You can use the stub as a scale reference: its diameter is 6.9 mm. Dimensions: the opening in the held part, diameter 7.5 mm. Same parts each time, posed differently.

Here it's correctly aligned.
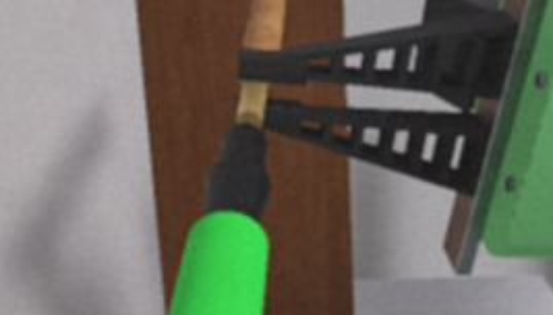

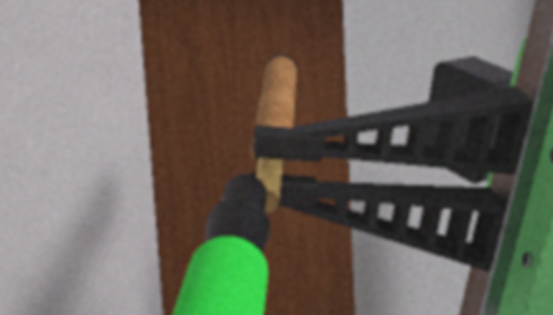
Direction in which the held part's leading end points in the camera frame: [-0.04, -0.36, 0.93]

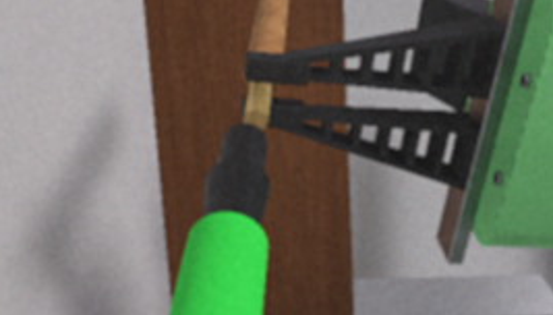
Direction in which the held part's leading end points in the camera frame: [-0.04, -0.51, 0.86]

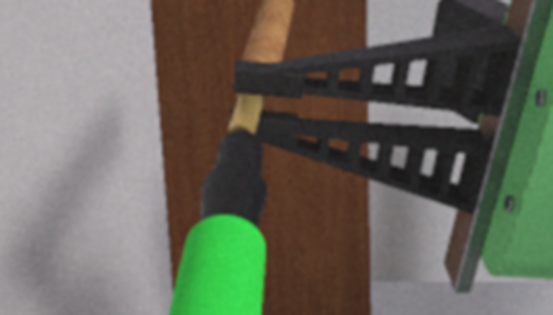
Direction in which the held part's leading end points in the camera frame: [-0.05, -0.49, 0.87]
